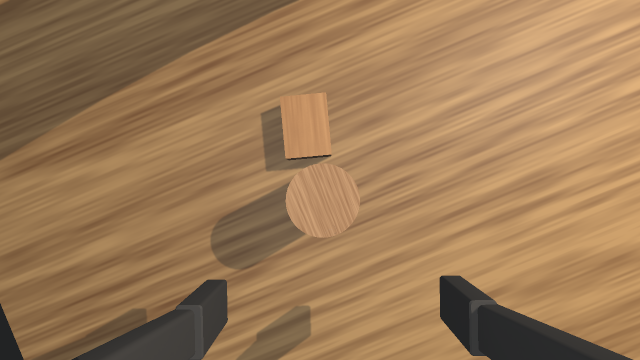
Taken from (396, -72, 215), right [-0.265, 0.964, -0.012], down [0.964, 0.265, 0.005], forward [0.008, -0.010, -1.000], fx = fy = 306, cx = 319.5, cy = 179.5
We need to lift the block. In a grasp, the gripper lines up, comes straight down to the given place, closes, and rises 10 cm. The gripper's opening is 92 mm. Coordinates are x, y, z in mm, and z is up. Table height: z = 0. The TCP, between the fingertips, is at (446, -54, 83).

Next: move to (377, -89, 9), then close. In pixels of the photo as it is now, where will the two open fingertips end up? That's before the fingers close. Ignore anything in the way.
(239, 145) and (375, 142)

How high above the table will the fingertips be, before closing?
9 mm

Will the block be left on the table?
No.

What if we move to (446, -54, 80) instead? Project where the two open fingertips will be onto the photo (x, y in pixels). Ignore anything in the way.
(229, 298) and (437, 295)

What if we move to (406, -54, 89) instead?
(248, 213) and (471, 209)

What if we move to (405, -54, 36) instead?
(271, 201) and (428, 198)

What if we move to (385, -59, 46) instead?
(267, 165) and (434, 161)
